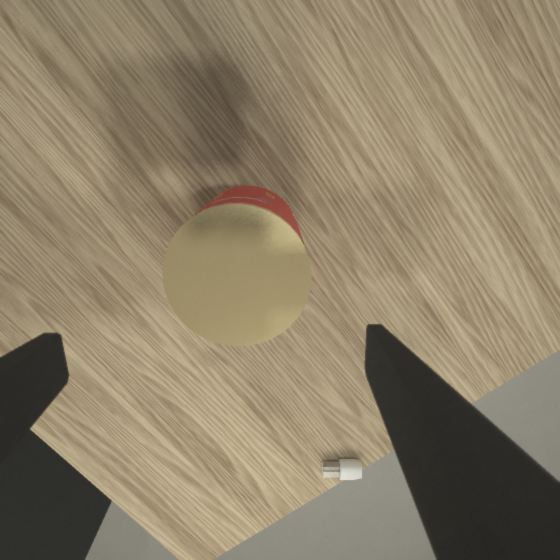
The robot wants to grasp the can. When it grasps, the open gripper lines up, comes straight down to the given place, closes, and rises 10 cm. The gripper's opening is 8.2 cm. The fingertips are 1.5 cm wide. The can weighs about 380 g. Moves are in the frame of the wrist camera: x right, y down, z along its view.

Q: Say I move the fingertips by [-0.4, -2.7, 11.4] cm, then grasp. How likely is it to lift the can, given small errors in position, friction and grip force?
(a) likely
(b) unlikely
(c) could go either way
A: a

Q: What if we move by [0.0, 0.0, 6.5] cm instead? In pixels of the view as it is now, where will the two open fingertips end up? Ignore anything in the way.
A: [144, 328] and [334, 323]

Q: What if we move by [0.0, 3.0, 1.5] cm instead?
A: [90, 444] and [355, 437]

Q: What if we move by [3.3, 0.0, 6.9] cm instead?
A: [221, 327] and [406, 322]
